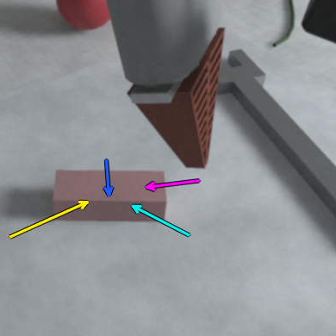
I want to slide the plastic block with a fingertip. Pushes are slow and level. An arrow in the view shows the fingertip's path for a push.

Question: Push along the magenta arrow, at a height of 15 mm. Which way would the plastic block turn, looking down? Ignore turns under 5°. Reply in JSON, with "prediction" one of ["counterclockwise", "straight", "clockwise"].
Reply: {"prediction": "straight"}
